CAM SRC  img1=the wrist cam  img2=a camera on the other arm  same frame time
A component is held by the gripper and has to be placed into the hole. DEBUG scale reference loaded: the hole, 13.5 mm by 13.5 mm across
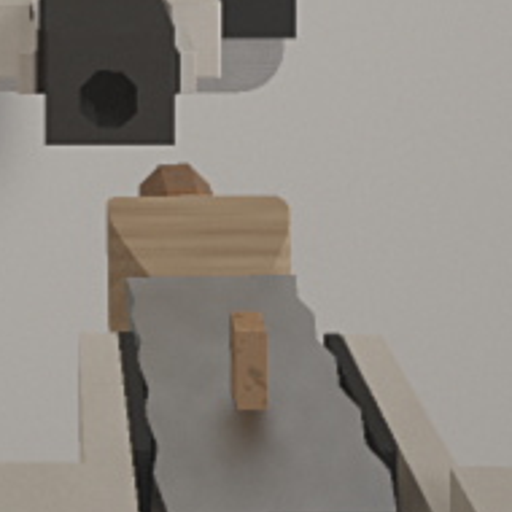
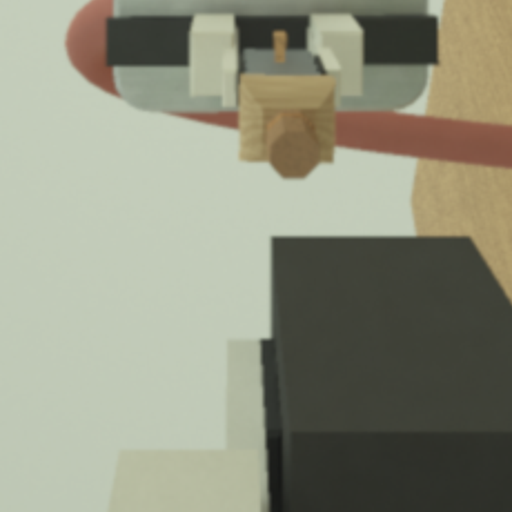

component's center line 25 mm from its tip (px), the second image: [286, 117]
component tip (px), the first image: [173, 196]
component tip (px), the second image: [294, 155]
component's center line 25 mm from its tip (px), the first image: [199, 285]
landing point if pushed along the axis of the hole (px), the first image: [139, 76]
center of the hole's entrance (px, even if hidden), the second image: [370, 337]
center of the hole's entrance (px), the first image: [108, 99]
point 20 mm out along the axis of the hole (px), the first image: [115, 136]

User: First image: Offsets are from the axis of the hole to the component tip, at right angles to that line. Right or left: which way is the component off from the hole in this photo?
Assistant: It's off to the right.

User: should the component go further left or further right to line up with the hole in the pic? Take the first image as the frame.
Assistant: further left

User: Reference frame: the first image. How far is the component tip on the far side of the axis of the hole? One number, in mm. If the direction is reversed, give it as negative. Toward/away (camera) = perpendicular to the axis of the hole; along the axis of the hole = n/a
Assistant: -4
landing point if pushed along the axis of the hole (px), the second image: [324, 302]
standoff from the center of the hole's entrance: 56 mm
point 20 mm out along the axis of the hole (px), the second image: [350, 265]

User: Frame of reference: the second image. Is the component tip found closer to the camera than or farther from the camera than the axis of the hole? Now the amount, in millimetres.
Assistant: 7 mm closer

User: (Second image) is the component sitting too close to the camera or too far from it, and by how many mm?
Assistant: too close to the camera, 7 mm
